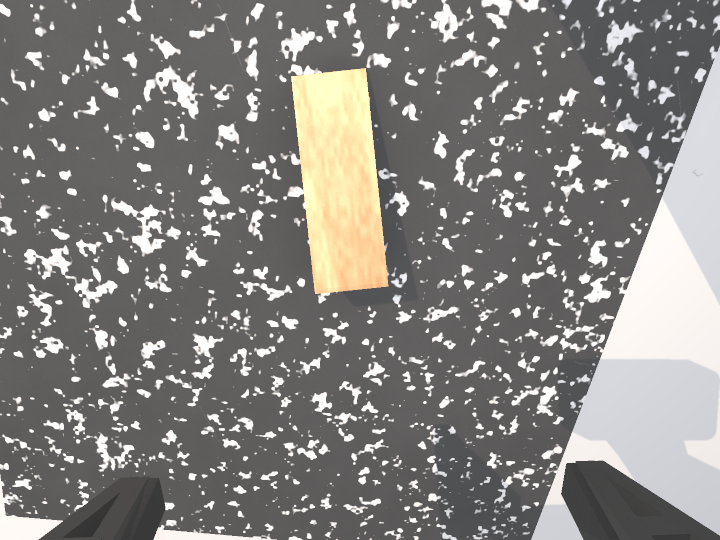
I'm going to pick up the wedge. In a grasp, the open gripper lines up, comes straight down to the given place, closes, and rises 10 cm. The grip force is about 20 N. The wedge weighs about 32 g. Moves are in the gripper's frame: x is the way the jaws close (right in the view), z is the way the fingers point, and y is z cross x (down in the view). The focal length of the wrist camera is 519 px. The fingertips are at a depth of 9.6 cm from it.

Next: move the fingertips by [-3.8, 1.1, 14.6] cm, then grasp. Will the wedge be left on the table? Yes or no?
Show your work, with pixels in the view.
Open fingertips: [187, 262] and [351, 257]
Their height above the table: 1.8 cm
Way in: a finger hits the wedge at [368, 277].
Answer: Yes
